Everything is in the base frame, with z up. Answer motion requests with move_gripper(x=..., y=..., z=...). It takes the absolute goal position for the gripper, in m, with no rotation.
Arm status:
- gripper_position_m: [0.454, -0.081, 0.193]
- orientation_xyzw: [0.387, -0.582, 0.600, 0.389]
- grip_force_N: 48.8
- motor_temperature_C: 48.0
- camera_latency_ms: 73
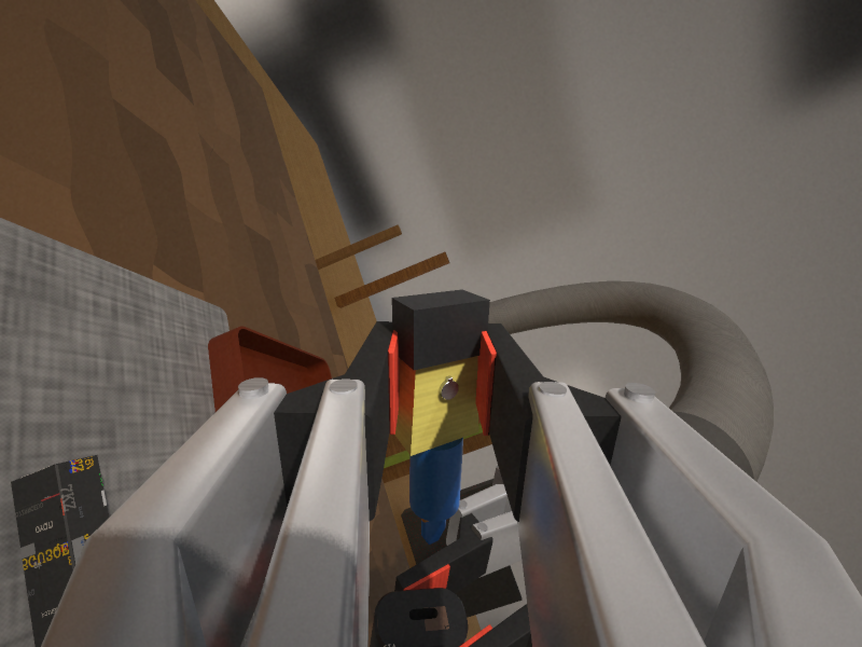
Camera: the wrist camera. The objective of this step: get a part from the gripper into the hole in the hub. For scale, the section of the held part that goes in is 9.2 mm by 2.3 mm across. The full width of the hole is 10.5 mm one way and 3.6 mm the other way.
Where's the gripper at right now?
[0.454, -0.081, 0.193]
